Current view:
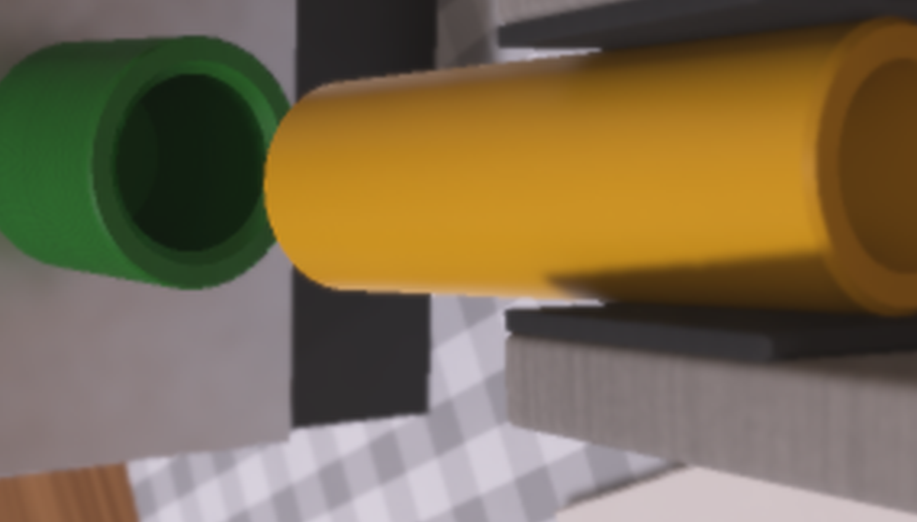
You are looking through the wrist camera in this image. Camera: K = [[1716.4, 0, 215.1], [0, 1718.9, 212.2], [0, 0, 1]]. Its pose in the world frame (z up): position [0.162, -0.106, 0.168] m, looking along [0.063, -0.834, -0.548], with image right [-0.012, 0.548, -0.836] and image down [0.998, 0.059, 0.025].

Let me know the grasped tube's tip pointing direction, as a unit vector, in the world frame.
[0.07, -1.00, -0.01]

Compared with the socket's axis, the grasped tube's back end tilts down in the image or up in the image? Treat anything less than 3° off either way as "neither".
up

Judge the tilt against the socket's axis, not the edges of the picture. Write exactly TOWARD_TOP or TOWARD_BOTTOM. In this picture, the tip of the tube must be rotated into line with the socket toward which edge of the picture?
TOWARD_TOP

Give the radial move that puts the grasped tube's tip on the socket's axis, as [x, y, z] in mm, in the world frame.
[-0.9, 0.0, -3.7]

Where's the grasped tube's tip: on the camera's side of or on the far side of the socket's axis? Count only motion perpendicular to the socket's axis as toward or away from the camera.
camera's side

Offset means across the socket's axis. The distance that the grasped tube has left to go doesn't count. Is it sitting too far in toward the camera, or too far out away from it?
Too far in toward the camera

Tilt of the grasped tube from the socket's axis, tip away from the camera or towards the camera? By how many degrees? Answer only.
away, 1°

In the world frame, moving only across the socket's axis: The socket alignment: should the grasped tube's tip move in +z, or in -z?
-z

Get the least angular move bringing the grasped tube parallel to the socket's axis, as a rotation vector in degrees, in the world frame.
[0, 0, -4]

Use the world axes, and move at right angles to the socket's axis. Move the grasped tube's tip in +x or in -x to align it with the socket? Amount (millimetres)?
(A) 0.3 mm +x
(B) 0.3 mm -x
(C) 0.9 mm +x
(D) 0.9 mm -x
D

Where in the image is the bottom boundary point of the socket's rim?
[193, 252]

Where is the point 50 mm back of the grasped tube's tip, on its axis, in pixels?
[819, 169]

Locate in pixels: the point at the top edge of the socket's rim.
[206, 73]

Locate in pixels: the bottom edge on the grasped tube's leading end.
[346, 289]

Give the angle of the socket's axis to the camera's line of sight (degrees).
33°

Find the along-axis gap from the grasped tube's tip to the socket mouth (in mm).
30.5 mm

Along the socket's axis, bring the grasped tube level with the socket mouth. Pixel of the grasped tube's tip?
[170, 172]

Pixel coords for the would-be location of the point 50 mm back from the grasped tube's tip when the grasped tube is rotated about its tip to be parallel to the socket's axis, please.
[822, 221]

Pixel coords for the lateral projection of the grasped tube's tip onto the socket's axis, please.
[382, 175]
